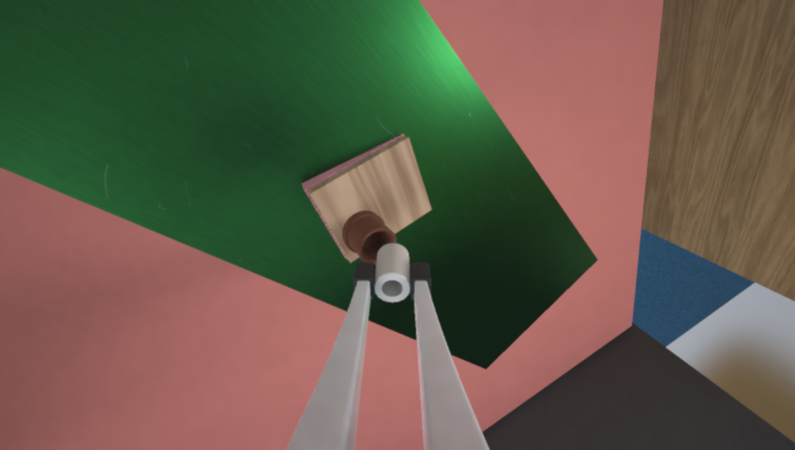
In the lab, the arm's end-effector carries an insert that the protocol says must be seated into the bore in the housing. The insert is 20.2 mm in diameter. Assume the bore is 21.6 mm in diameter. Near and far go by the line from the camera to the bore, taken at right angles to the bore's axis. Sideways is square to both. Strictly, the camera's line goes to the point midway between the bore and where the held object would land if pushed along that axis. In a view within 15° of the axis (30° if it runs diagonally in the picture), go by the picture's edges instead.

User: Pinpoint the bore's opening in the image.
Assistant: x=378, y=246
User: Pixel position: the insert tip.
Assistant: x=393, y=256
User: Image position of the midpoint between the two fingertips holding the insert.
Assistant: x=392, y=273
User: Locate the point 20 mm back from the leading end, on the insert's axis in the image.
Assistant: x=392, y=275
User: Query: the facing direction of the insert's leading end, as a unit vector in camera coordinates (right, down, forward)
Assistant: [0.00, -0.46, 0.89]
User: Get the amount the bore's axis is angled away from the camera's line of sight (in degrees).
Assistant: 39
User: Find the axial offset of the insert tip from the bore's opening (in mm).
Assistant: 15.5
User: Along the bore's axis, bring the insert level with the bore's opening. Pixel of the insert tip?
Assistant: x=381, y=245
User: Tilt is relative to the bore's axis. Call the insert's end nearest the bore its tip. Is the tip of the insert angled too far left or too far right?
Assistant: Too far right
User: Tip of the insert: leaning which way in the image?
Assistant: Right
